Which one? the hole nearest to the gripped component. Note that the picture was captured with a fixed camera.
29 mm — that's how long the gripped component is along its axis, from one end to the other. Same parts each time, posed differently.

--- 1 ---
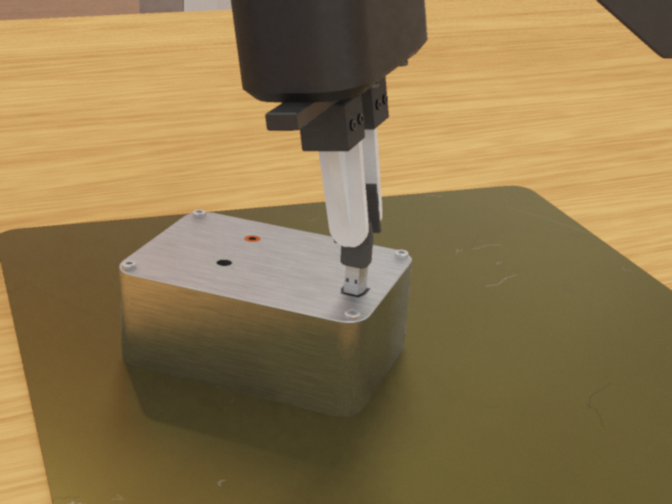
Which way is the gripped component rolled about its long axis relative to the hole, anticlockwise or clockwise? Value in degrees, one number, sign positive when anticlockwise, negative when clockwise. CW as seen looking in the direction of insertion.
0.0
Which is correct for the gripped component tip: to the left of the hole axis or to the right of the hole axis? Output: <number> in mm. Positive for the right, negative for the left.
0.0
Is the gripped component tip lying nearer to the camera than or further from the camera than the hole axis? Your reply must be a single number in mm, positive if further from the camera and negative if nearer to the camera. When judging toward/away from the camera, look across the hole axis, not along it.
0.0

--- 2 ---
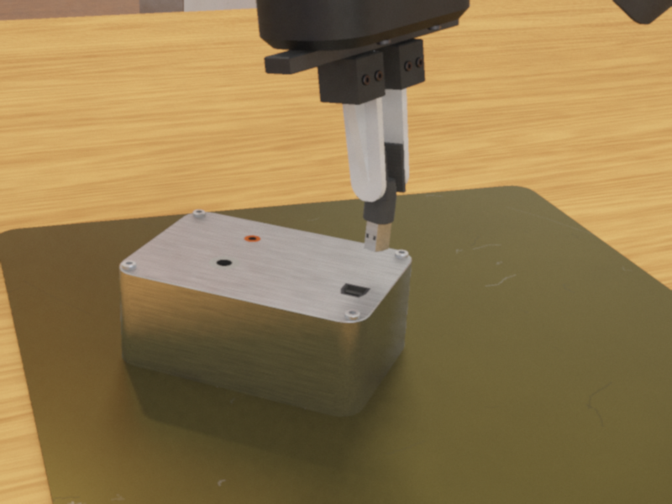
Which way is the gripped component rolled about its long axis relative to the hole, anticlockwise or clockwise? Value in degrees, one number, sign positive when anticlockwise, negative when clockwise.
-19.8
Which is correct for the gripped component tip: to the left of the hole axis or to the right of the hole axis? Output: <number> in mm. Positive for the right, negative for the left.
7.2
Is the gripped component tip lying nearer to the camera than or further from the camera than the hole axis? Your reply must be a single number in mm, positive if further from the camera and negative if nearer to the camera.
17.3

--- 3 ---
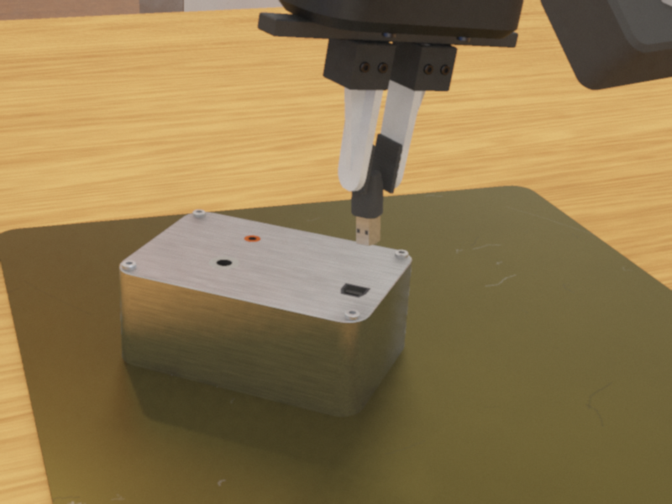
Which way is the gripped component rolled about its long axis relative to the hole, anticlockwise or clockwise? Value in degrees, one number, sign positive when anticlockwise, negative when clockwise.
-9.2
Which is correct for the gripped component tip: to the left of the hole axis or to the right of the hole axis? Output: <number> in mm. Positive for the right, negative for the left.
3.7
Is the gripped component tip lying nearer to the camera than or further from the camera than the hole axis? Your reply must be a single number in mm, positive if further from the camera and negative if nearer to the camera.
9.9

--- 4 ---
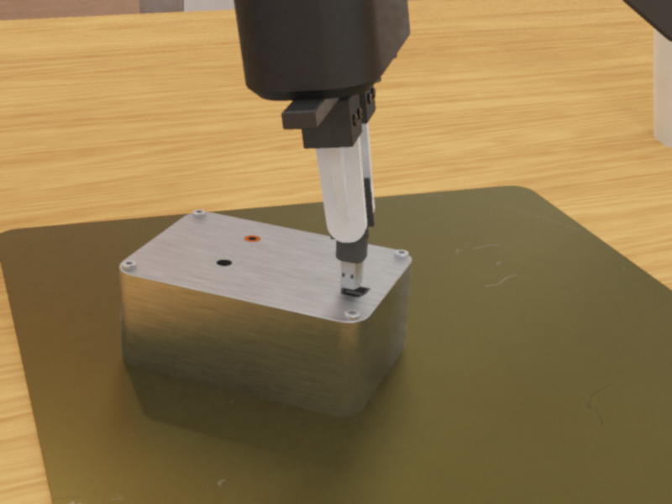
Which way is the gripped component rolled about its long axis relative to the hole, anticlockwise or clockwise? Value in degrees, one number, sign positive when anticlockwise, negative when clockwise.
2.4
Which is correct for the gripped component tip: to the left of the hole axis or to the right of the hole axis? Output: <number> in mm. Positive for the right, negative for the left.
-1.7
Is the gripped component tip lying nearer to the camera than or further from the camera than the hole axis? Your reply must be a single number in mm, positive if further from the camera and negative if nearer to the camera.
0.2

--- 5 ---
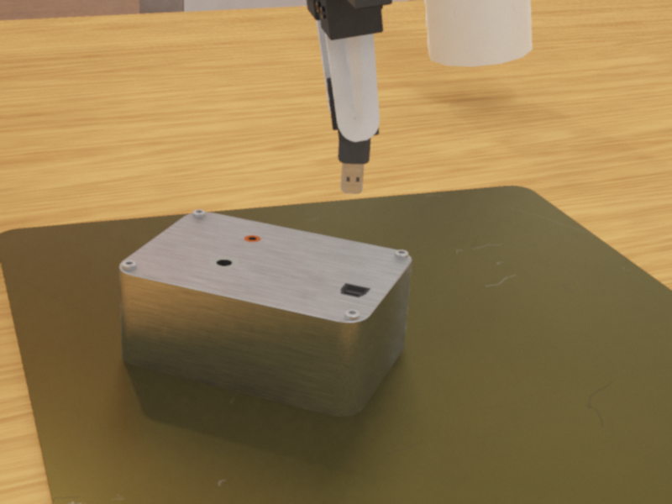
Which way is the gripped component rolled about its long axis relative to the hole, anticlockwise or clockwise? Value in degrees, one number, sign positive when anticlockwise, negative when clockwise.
22.4
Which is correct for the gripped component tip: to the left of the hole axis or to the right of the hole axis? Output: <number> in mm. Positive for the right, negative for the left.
-3.4
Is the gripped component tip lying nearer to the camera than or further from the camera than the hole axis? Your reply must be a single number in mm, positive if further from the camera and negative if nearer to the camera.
-5.7

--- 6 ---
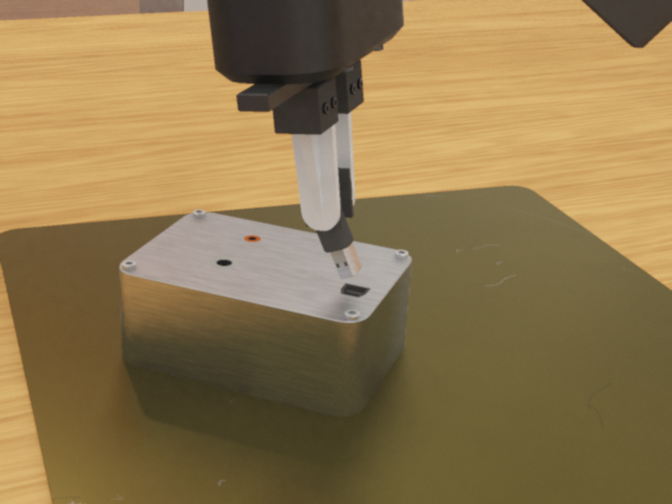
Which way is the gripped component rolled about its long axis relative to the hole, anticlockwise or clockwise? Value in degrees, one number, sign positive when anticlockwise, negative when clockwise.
0.0
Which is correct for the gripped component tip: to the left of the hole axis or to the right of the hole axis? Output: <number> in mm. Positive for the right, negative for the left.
-1.9
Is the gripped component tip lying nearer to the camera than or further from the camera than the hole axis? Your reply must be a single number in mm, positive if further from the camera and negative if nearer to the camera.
0.5

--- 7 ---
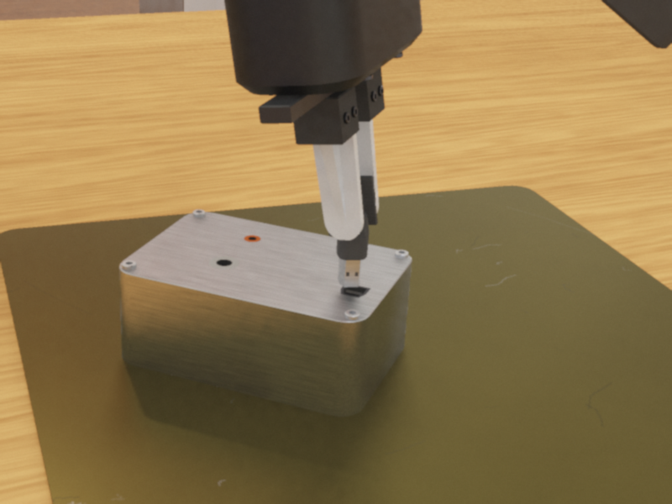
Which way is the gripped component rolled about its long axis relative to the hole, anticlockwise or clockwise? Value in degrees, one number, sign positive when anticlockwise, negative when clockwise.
31.0
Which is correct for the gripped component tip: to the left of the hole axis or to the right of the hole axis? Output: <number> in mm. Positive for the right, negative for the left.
-2.0

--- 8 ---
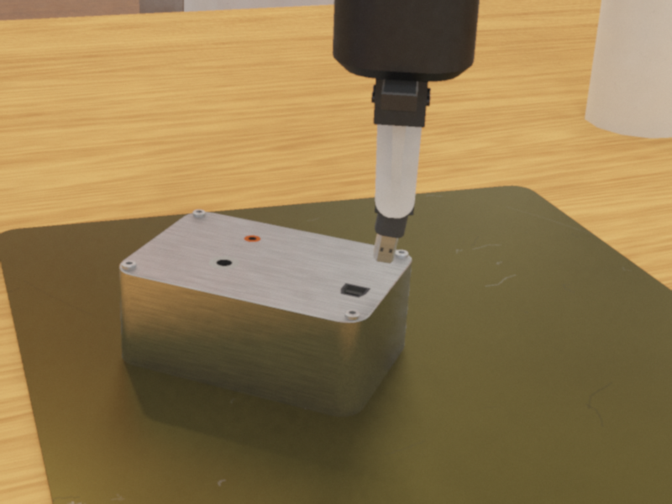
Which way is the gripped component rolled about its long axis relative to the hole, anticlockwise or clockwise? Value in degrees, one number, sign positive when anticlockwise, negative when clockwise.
20.3
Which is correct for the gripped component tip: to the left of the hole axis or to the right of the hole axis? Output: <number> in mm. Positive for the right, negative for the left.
10.5
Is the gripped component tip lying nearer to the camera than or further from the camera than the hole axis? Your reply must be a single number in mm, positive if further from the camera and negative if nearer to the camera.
5.7
